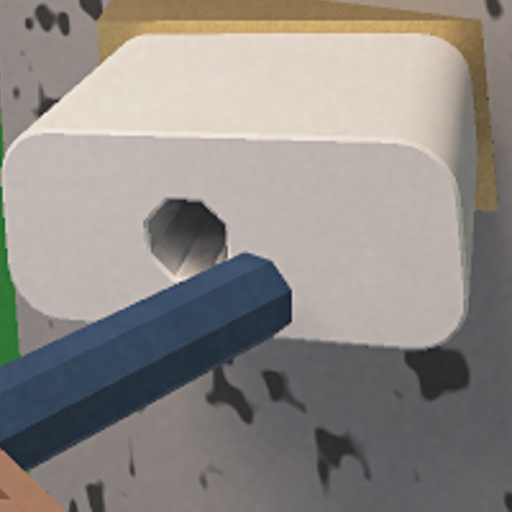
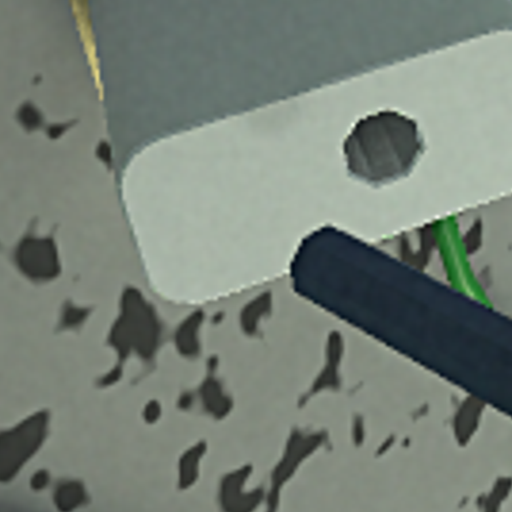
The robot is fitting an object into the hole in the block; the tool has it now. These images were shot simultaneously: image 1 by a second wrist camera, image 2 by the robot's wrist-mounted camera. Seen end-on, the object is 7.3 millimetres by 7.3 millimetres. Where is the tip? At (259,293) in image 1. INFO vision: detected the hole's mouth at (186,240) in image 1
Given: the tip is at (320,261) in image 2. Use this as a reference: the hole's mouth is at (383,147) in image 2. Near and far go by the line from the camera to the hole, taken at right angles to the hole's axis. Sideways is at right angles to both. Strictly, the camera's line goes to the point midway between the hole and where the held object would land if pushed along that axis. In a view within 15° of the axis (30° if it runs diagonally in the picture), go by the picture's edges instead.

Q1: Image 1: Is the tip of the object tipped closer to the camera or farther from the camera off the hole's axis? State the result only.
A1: Closer
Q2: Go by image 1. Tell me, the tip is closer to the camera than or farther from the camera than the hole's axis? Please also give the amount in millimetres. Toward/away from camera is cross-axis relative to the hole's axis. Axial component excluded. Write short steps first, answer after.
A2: Image 1: tip at (259,293), hole at (186,240)
Image 2: tip at (320,261), hole at (383,147)
Let g be the gap along the axis, d the offset away from image 1's camera, and s the offset to the right in image 1
s ≈ 8.4 mm
In image 1 it looks 0.3 mm out along the axis: 0.39 g + 0.92 d - 0.06 s = 0.3
In image 2 it looks 7.6 mm out along the axis: 0.5 g - 0.68 d - 0.54 s = 7.6
Solving: g = 16.1 mm, d = -6.0 mm
Answer: 6.0 mm closer
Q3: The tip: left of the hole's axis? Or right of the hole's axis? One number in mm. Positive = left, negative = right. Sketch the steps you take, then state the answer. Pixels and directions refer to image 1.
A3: Tip at (259,293), hole at (186,240)
Gap along the axis ≈ 16.0 mm
Pushed straight in, it lands at (283,235)
Its miss has a component of 84.4 px right
Scale that way ≈ 10.06 px/mm
Offset = 84.4 / 10.06 = 8.4 mm
Answer: -8.4
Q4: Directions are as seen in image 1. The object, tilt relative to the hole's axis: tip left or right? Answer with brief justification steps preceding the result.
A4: Tip at (259,293)
30 mm back along its center line: (41,404)
If it were straight, that would be at (196,444)
The difference has a component of 157.4 px left
At about 13.73 px/mm, that's 157.4 / 13.73 = 11.5 mm
Its tail end leans asin(11.5 / 30) = 23° that way, so its tip points right
Answer: Right
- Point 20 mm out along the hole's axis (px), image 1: (143,312)
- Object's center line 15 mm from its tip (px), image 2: (411,311)
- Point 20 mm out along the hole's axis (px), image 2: (424,238)
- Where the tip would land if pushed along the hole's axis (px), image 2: (294,186)
